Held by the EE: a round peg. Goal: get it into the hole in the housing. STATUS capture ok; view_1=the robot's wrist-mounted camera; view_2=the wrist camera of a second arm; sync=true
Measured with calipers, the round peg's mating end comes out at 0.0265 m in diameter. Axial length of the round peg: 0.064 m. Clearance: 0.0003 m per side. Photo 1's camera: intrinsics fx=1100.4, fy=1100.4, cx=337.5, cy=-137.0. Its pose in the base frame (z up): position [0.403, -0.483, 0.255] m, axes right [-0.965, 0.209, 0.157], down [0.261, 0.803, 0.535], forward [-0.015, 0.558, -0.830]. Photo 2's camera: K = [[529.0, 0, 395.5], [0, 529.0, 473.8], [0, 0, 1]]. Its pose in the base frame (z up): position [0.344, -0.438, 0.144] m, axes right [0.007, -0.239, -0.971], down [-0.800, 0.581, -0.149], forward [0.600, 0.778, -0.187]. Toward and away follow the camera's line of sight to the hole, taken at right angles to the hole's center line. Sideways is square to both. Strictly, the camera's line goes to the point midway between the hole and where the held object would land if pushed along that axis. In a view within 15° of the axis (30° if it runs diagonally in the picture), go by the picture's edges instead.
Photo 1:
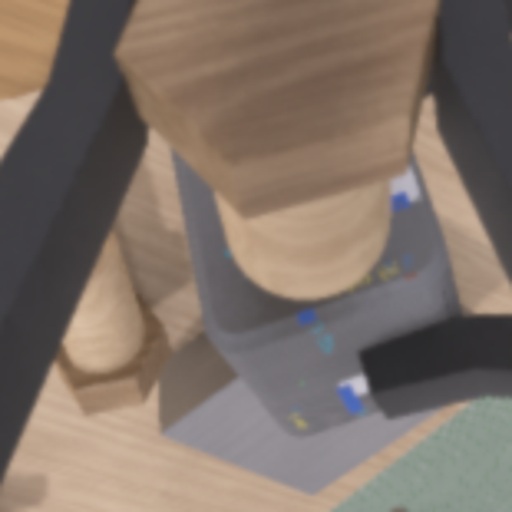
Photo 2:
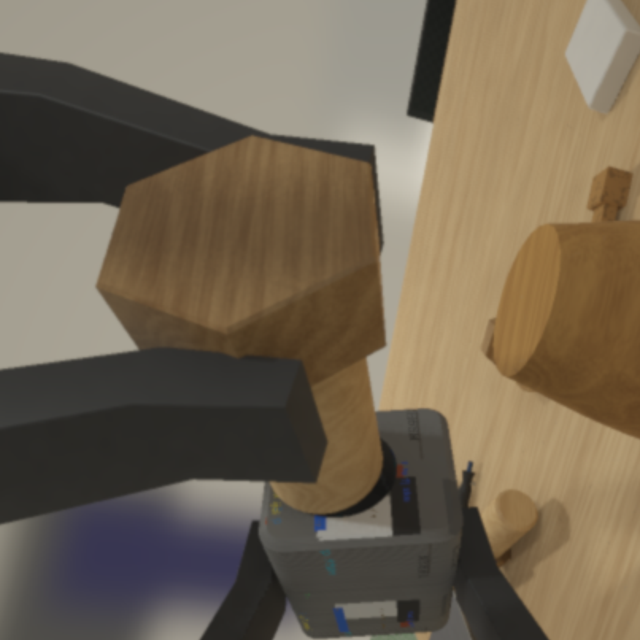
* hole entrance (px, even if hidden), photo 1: [305, 207]
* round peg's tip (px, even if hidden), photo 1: [308, 219]
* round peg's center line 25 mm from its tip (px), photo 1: [300, 151]
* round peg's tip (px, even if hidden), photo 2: [326, 465]
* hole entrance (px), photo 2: [340, 469]
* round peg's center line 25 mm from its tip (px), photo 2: [303, 400]
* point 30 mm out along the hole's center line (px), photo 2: [322, 374]
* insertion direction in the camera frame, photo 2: [0.03, 0.60, 0.80]
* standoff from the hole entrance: 1.9 mm
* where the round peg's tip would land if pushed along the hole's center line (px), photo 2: [327, 470]
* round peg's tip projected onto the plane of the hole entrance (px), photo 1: [310, 223]
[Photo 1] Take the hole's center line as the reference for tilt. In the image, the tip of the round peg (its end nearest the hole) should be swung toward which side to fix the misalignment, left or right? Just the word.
right
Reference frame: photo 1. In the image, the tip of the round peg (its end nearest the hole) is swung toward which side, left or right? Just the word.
left
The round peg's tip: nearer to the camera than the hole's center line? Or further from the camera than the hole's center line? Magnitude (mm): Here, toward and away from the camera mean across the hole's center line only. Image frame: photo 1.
2.9 mm nearer
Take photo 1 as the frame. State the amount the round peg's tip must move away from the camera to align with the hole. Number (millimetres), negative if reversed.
+2.9
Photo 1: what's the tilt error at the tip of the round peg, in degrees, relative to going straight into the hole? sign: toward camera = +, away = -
-3.6°
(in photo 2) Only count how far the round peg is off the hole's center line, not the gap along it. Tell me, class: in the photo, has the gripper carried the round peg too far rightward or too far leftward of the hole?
It has carried it too far leftward.
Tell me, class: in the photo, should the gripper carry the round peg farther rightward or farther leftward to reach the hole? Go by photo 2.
It should carry it farther rightward.
